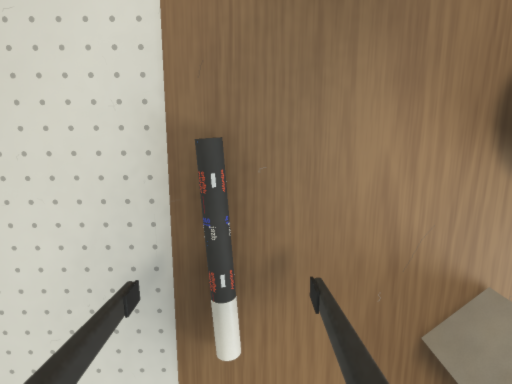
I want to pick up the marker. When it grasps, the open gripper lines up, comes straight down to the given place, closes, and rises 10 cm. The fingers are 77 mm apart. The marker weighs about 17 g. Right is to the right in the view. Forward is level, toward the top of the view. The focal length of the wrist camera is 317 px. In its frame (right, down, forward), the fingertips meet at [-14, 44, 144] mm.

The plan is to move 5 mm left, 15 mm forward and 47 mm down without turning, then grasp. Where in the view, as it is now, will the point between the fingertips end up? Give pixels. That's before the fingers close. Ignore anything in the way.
[223, 226]

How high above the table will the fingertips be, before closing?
14 mm

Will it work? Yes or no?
No
